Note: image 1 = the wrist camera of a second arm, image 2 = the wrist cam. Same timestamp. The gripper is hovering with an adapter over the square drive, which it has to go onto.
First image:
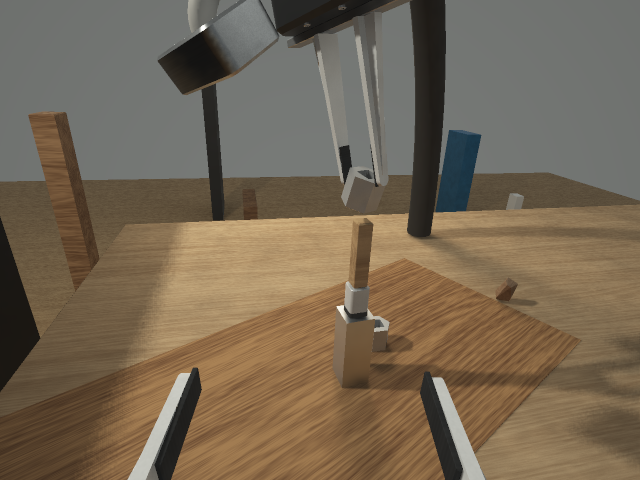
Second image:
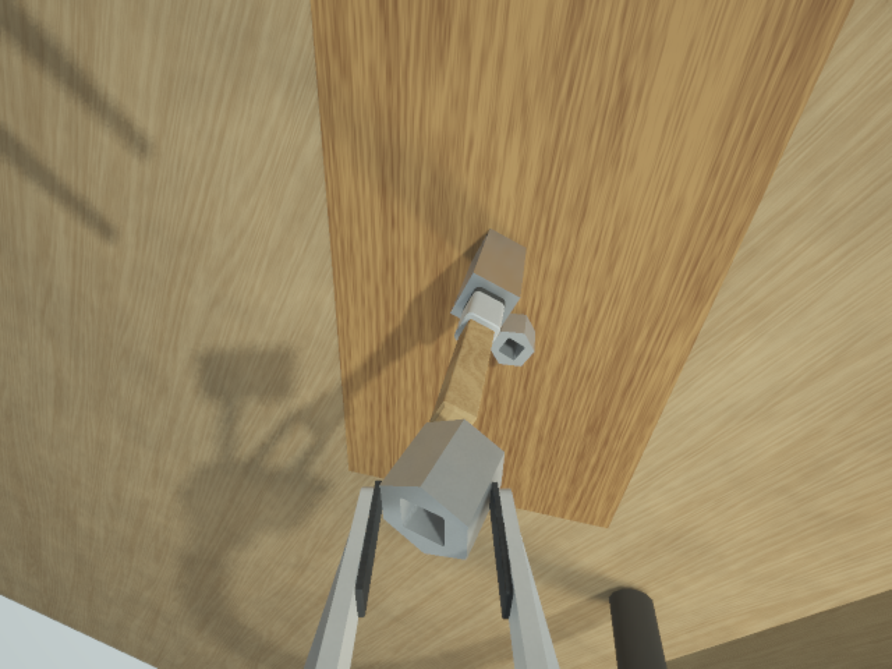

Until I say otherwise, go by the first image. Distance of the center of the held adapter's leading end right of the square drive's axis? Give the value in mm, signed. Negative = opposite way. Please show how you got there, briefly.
Leading end at (358, 204), square drive at (363, 220)
Gap along the axis ≈ 12.2 mm
Pushed straight on, it lands at (357, 218)
Its miss has a component of 6.0 px left
Scale that way ≈ 1.27 px/mm
Offset = 6.0 / 1.27 = 4.7 mm
Answer: -4.7
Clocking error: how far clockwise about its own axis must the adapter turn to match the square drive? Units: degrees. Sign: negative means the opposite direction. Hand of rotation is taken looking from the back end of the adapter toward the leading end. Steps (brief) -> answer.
Across its leading end, its midline runs from (347, 196) to (370, 212)
Matched to the square drive, that would run from (352, 195) to (364, 212)
So it's rolled about 25° counterclockwise
Answer: 25
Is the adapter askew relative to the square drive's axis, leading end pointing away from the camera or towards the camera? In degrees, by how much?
away, 8°
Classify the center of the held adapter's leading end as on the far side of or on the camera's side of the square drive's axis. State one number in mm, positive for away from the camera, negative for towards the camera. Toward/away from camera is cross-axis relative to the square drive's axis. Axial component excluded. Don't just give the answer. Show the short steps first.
The first image: leading end at (358, 204), square drive at (363, 220)
The second image: leading end at (463, 453), square drive at (451, 423)
Let g be the gap along the axis, d the offset away from the first image's camera, and s the offset to the right in the first image
s ≈ -4.7 mm
In the first image it looks 12.7 mm out along the axis: 0.94 g + 0.34 d = 12.7
In the second image it looks 5.9 mm across the axis (right is positive): 0.77 d - 0.63 s = 5.9
Solving: g = 12.1 mm, d = 3.8 mm
Answer: 3.8
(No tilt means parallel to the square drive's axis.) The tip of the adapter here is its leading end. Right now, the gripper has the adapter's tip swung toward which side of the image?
Left
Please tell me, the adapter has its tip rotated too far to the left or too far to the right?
Too far to the left.
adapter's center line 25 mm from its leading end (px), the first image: (368, 175)
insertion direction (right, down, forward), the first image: [-0.03, 0.92, 0.40]
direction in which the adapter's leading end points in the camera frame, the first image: [-0.23, 0.81, 0.54]
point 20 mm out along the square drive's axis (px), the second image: (438, 470)
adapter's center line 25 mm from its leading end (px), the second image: (423, 520)
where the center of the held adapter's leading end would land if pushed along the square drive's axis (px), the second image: (469, 425)
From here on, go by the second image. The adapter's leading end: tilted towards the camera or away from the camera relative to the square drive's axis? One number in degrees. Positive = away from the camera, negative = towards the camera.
-4
